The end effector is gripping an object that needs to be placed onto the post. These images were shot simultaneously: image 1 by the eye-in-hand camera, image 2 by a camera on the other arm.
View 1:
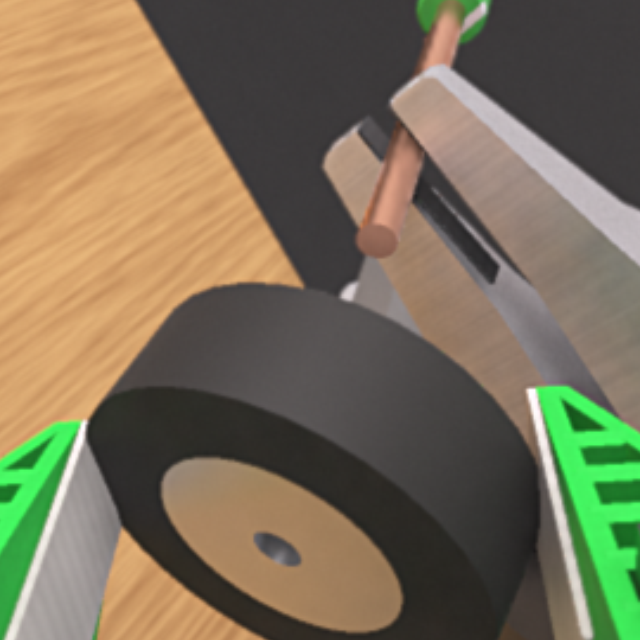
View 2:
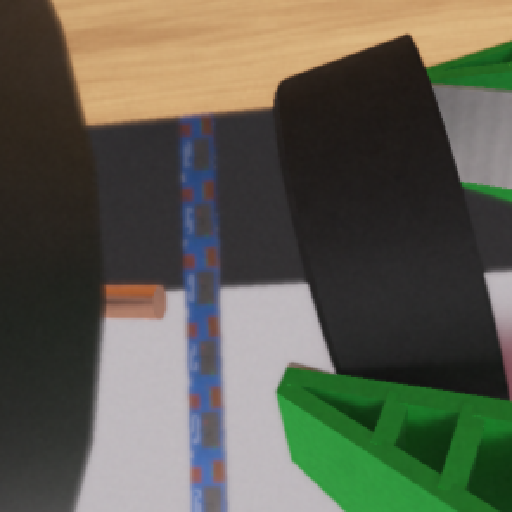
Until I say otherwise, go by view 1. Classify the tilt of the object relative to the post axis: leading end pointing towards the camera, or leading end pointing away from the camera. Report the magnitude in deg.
11° towards

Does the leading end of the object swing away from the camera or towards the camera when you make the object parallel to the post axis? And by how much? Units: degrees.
11° away

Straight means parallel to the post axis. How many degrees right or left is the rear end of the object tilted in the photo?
11° left.

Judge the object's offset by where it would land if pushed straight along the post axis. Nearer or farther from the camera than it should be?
farther

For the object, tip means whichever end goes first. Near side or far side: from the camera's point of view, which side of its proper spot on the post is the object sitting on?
Far side
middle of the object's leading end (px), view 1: (341, 438)
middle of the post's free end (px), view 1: (377, 241)
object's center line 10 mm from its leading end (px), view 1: (296, 516)
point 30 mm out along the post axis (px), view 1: (316, 426)
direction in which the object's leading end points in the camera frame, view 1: [0.45, -0.67, 0.59]
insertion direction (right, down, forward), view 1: [0.24, -0.62, 0.75]
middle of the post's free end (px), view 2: (160, 302)
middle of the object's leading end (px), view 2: (328, 265)
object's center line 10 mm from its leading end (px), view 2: (419, 240)
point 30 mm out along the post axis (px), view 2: (390, 305)
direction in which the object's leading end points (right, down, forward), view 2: [-0.91, 0.24, 0.33]
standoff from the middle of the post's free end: 24 mm
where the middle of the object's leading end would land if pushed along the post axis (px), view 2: (141, 267)
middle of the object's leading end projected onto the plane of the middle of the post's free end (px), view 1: (384, 294)
